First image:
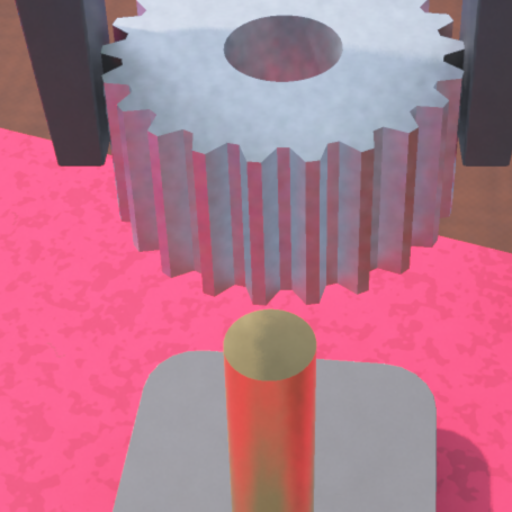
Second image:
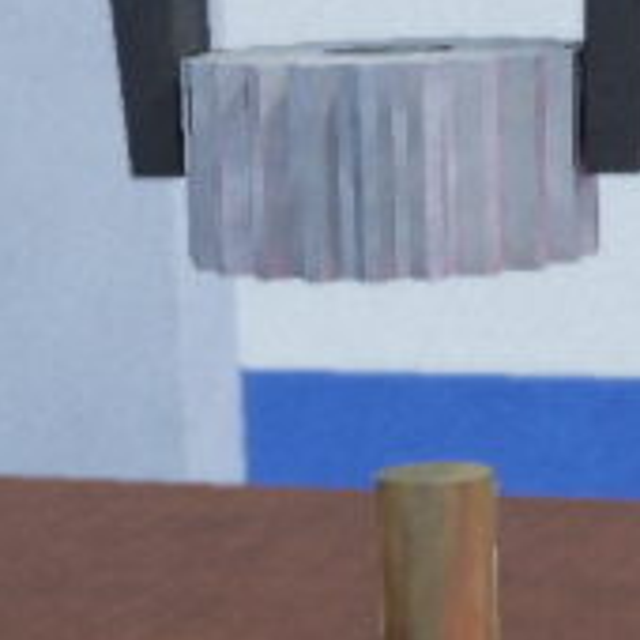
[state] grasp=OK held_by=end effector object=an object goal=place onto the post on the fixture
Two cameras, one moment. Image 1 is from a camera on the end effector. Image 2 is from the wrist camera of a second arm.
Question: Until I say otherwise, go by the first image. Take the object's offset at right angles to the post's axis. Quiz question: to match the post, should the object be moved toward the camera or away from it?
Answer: Toward it
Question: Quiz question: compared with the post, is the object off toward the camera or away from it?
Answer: Away from it
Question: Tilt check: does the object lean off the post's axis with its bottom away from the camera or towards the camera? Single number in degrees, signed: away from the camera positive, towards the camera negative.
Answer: -1
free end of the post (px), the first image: (270, 344)
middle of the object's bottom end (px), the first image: (285, 183)
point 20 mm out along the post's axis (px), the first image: (268, 231)
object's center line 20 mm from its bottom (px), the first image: (283, 47)
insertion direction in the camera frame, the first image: [-0.01, 0.80, 0.59]
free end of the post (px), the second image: (434, 472)
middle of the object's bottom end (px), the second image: (394, 255)
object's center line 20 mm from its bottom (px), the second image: (388, 50)
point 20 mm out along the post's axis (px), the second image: (428, 277)
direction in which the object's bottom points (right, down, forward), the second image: [0.04, 0.97, 0.24]
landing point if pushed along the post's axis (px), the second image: (401, 482)
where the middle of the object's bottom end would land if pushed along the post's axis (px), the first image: (286, 313)
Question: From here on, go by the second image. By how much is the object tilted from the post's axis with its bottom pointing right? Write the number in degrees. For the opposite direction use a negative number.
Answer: 0
